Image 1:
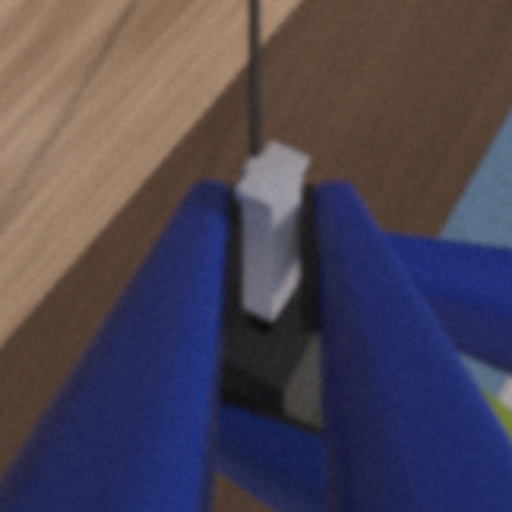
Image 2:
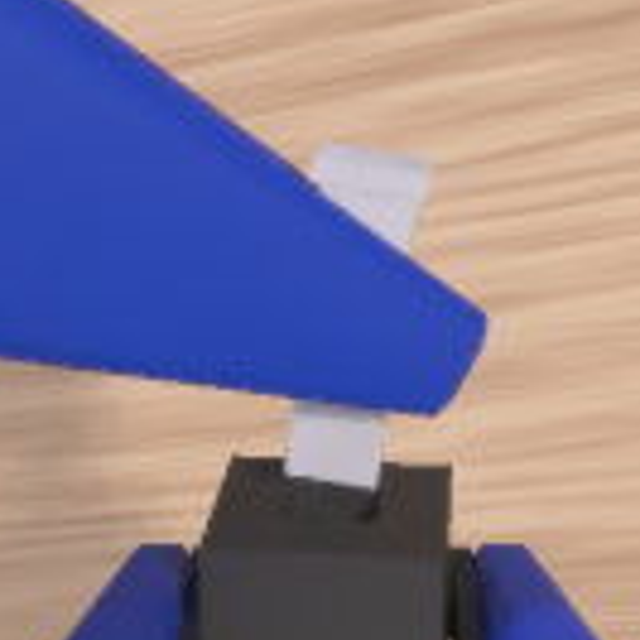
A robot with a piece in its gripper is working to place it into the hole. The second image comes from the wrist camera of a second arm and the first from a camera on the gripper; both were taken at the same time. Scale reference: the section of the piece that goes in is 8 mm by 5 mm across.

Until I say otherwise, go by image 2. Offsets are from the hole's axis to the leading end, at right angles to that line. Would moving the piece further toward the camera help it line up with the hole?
No
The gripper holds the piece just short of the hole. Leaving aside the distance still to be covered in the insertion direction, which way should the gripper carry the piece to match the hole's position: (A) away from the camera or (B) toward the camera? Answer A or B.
A
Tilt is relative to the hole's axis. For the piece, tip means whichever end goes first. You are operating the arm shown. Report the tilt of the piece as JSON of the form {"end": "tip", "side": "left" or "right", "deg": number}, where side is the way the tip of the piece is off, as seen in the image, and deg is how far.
{"end": "tip", "side": "left", "deg": 7}
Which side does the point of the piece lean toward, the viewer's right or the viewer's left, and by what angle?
The viewer's left, 7°
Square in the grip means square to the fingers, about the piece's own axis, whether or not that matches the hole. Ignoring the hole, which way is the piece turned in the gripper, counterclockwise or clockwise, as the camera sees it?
It's turned clockwise in the gripper.
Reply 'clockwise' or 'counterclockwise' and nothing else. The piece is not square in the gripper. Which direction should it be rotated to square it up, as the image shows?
counterclockwise
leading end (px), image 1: (271, 294)
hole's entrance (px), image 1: (266, 305)
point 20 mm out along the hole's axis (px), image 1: (261, 238)
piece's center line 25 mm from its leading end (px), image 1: (272, 187)
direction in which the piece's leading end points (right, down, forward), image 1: [-0.02, 0.76, 0.65]
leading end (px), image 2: (332, 471)
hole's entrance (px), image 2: (331, 504)
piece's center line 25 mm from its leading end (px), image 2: (370, 196)
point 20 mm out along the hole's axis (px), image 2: (330, 290)
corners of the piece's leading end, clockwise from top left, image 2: (290, 451), (380, 466), (375, 491), (282, 476)
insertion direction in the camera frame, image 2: [0.00, 0.95, 0.31]
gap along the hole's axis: 0.4 cm
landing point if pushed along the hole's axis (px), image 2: (332, 509)
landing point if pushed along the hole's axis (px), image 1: (272, 306)
